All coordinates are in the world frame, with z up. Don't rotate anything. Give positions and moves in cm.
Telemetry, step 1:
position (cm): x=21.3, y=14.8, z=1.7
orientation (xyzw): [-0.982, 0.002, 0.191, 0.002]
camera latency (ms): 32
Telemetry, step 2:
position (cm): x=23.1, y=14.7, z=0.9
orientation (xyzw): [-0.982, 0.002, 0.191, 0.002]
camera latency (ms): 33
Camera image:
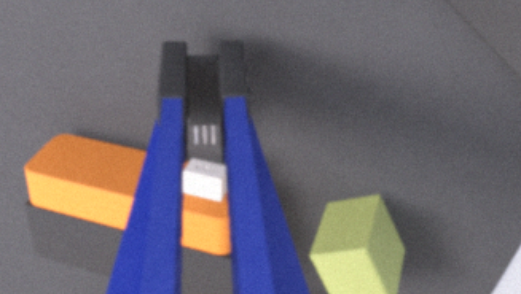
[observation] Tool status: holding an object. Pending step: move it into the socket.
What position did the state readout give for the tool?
x=23.1, y=14.7, z=0.9
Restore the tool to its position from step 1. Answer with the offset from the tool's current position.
x=-1.8, y=0.1, z=0.8
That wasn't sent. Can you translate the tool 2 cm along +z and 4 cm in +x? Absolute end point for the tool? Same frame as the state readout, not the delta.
x=27.1, y=14.7, z=2.9
